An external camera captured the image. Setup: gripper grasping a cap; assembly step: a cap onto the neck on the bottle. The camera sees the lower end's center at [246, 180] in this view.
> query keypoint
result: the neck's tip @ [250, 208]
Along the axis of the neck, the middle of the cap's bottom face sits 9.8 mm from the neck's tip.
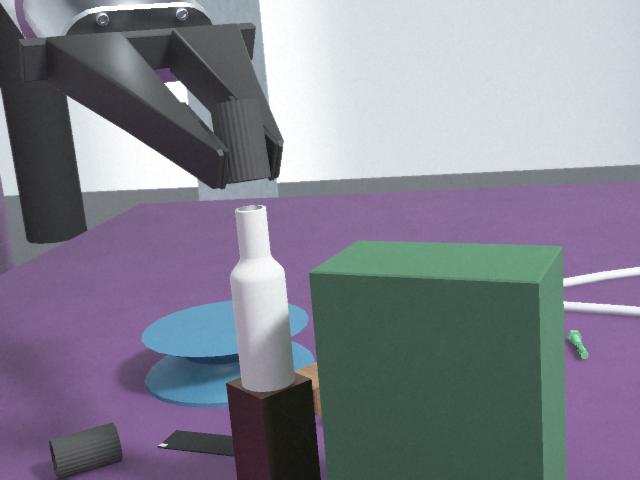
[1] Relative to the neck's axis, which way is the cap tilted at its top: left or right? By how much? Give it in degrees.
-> 2.9 deg left

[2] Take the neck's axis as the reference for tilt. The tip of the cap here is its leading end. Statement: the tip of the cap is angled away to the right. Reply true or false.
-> true

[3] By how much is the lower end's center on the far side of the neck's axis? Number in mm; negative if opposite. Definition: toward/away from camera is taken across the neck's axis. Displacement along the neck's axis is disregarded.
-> -0.8

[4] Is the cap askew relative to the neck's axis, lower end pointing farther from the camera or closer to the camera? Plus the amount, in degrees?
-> 10.7 deg closer

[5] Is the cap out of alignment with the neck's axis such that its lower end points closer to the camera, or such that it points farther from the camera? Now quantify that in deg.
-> 10.7 deg closer

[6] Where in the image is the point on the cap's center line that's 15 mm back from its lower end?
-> [239, 137]

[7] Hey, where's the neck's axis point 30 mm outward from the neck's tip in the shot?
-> [241, 121]

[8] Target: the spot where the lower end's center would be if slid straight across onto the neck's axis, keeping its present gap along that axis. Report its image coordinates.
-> [247, 180]
